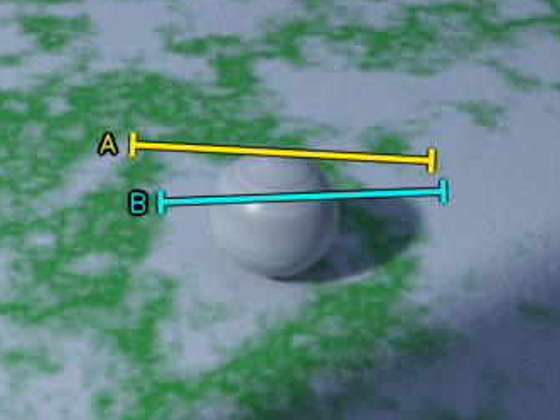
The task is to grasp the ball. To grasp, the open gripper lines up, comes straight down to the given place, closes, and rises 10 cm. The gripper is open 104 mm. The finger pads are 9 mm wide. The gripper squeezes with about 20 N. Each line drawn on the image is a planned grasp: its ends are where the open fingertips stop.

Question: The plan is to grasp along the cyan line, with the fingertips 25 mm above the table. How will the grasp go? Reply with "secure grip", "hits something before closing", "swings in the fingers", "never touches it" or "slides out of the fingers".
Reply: secure grip
